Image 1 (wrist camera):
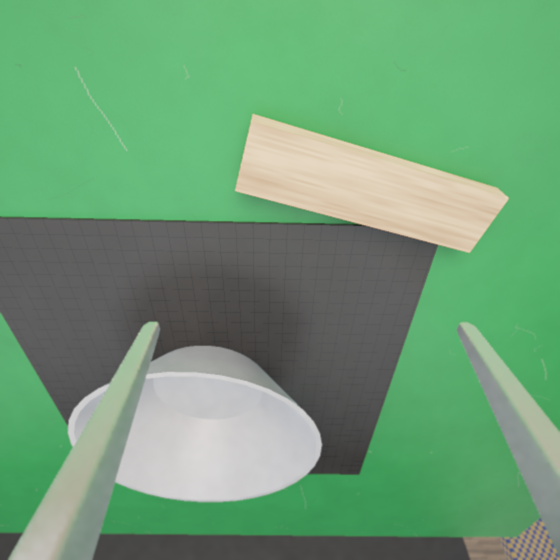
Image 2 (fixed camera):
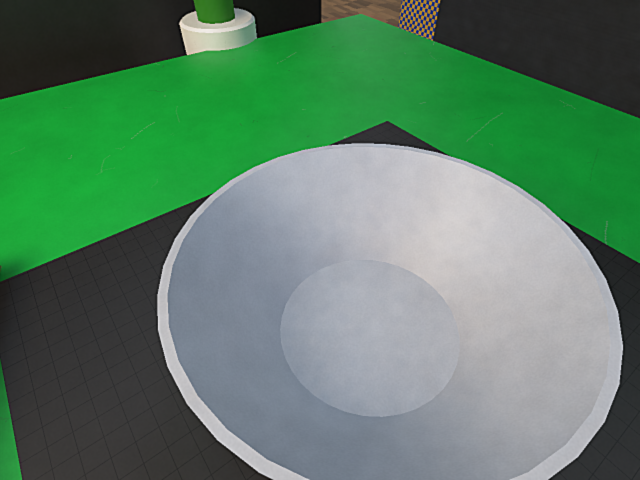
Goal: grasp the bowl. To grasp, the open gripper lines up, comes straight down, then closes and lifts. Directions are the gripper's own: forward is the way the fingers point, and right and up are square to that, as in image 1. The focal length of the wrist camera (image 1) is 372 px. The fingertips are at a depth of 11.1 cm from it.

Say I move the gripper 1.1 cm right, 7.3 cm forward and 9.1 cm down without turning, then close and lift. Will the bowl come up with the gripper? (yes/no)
no

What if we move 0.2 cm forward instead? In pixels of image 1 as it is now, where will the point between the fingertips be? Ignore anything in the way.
(308, 322)

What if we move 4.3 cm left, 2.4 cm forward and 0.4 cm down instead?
(182, 286)

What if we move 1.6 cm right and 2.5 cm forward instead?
(349, 275)

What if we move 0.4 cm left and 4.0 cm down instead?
(291, 404)

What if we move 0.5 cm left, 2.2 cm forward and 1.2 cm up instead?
(292, 251)

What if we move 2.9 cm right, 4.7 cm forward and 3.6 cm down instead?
(361, 308)

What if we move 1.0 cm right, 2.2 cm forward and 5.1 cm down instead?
(322, 375)

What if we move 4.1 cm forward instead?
(301, 250)
